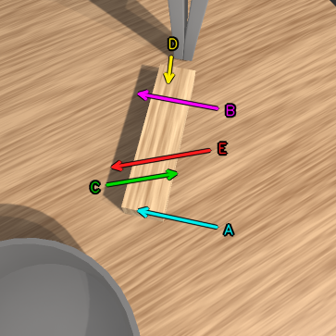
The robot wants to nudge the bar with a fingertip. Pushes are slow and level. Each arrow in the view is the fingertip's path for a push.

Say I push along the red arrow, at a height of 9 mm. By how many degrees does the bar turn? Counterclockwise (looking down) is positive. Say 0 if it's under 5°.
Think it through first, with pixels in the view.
The push goes from [209, 150] to [113, 166].
In the view, it goes mostly left.
The center of mass is at [161, 138].
The push's line passes below the center of mass.
Pushing left, below the center of mass, turns it clockwise.
Answer: -41
